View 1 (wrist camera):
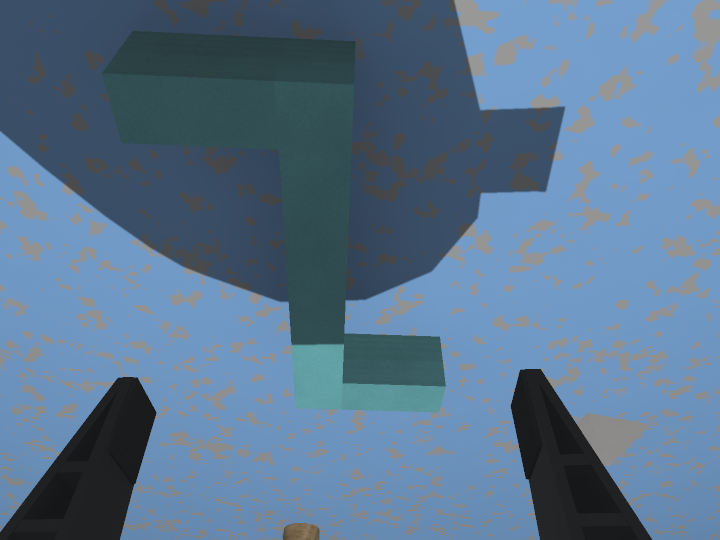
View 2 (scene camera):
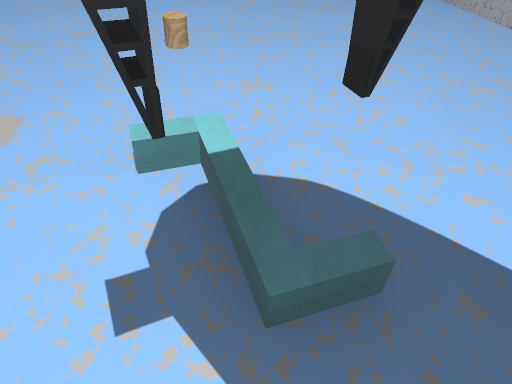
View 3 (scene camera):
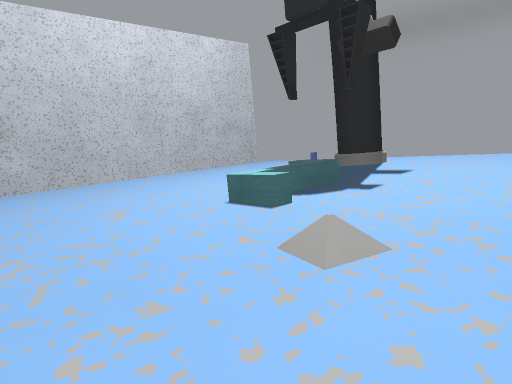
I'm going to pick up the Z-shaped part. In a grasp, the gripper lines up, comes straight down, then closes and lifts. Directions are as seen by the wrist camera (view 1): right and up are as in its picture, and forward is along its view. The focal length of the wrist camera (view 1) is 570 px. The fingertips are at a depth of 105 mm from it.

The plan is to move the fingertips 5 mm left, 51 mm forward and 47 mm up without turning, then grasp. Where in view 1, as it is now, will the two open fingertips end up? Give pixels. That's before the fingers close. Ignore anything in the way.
[199, 184] and [445, 176]

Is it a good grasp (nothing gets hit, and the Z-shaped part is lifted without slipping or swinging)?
No

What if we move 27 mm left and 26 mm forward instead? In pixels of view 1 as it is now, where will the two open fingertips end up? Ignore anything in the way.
[74, 370] and [367, 364]

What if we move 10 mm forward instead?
[165, 384] and [501, 378]

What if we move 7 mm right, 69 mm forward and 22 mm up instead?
[254, 274] and [477, 268]

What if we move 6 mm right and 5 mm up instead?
[181, 367] and [549, 360]

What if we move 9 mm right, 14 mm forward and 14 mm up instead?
[212, 315] and [538, 307]

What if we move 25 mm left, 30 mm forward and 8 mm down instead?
[88, 400] and [373, 394]

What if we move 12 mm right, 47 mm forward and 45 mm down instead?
[257, 525] and [512, 523]
